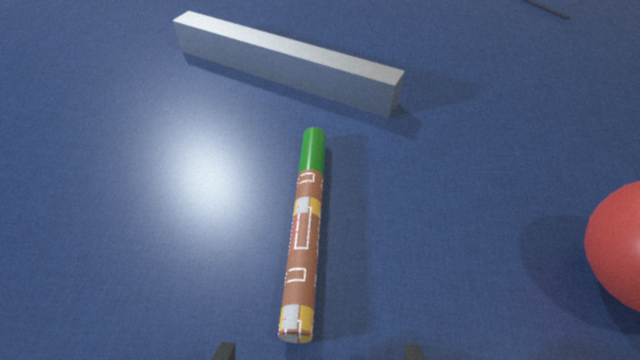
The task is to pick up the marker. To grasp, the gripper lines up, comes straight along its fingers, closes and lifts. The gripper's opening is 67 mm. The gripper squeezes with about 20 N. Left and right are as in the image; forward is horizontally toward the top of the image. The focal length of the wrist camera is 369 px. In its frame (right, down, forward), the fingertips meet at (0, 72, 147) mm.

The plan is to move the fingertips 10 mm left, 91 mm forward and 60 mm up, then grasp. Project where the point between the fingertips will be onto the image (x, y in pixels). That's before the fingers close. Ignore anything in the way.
(297, 96)

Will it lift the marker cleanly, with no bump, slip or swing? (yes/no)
no

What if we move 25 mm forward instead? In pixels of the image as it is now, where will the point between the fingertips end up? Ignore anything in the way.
(319, 299)
